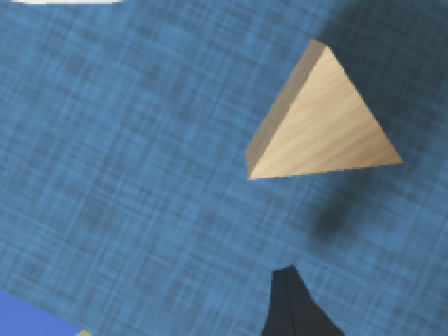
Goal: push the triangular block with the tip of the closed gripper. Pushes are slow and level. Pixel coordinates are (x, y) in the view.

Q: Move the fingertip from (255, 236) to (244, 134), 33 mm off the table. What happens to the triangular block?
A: It slides, and turns clockwise by about 35° (seen from above).

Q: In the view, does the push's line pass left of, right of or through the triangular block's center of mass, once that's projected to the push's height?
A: Left of it

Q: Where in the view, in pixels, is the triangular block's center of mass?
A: (317, 118)

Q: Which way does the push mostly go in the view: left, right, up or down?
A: up
